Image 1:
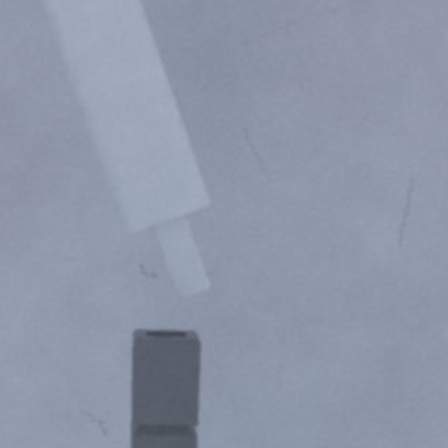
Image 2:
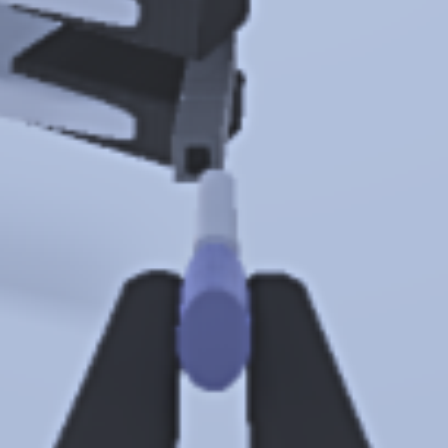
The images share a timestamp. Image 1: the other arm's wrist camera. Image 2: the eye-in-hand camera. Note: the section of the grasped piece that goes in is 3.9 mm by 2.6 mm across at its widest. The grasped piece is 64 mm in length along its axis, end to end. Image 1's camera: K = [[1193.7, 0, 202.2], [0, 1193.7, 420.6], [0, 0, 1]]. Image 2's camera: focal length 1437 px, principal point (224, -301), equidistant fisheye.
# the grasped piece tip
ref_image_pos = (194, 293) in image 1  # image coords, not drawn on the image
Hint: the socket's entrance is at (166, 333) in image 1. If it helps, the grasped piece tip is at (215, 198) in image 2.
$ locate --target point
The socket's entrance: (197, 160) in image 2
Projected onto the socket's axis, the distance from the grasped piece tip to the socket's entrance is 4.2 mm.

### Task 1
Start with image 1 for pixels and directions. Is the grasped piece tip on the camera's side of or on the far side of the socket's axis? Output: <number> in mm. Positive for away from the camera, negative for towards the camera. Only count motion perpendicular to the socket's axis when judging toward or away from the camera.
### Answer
+2.7
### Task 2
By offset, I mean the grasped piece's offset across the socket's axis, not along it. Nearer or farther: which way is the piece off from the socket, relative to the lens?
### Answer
Farther
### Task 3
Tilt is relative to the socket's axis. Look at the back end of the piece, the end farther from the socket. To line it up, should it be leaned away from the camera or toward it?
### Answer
Toward it
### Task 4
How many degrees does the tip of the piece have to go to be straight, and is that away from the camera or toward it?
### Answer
2°, away from the camera
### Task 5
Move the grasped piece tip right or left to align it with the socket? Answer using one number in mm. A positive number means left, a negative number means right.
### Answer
+2.9
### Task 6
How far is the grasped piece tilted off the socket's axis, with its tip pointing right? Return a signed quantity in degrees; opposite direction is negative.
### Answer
+21
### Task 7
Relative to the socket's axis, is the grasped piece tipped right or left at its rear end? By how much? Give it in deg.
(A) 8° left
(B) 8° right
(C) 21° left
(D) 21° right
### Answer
C
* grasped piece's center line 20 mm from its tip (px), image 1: (131, 116)
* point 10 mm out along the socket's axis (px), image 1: (168, 241)
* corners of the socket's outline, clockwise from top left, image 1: (145, 330), (185, 331), (187, 337), (146, 336)
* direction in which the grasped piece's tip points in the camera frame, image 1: [0.33, 0.92, 0.20]
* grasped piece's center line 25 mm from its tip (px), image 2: (215, 240)
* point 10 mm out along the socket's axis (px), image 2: (190, 201)
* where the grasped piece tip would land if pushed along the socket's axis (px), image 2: (218, 181)
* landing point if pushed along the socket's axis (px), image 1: (192, 330)
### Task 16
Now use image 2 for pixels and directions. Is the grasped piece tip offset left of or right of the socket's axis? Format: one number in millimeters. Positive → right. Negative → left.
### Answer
+2.9
